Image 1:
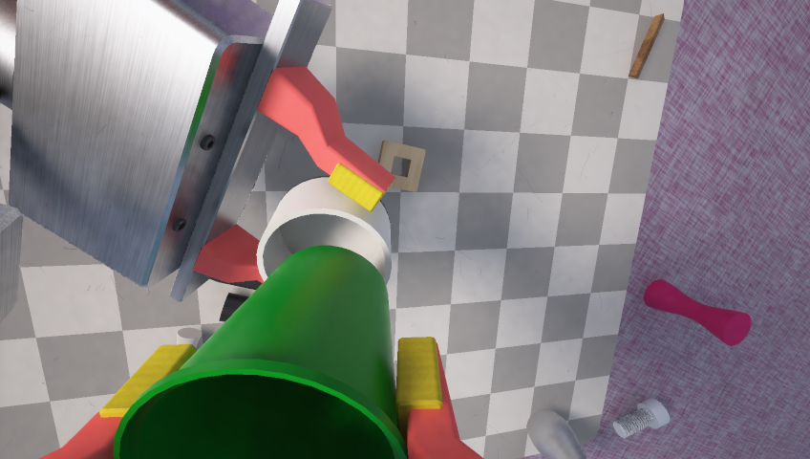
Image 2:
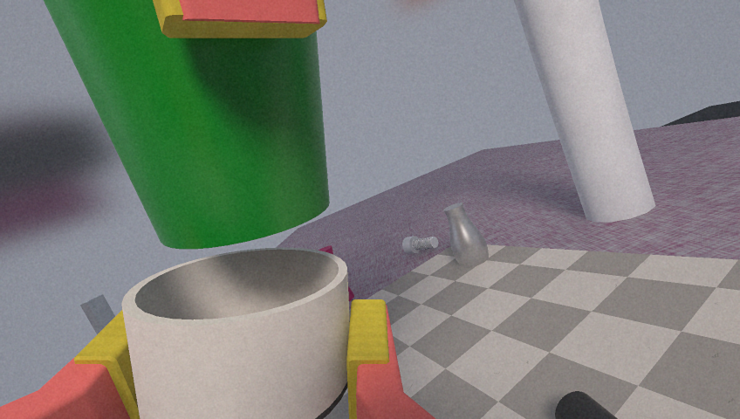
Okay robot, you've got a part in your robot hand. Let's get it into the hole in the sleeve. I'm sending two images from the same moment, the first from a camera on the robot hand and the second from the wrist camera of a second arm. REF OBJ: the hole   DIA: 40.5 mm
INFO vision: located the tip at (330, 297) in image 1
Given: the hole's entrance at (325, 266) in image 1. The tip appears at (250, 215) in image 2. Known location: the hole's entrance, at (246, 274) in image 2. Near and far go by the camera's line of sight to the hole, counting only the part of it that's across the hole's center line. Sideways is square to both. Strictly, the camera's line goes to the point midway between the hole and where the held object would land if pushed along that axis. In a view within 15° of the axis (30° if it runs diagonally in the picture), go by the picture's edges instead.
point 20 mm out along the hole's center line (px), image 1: (315, 309)
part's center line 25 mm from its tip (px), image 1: (309, 355)
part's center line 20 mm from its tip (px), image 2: (227, 125)
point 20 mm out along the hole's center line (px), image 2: (238, 184)
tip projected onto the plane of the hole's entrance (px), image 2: (255, 268)
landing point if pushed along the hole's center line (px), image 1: (334, 272)
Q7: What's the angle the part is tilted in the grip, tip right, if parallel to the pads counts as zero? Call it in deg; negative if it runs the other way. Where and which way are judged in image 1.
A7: 0
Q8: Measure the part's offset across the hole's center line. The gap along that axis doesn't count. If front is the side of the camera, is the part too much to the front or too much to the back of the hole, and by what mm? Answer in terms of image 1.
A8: Too much to the back, 2 mm.
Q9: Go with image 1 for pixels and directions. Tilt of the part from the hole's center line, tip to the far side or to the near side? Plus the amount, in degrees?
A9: far side, 8 degrees
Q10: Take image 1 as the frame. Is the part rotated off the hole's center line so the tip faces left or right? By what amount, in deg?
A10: right, 6 degrees
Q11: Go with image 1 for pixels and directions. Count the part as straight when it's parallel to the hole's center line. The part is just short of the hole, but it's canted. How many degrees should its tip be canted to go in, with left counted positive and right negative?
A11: +6°
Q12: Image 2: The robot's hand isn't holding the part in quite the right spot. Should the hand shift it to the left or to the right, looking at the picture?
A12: It should shift it to the left.
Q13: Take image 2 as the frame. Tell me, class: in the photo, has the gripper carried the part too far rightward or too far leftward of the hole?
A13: It has carried it too far rightward.
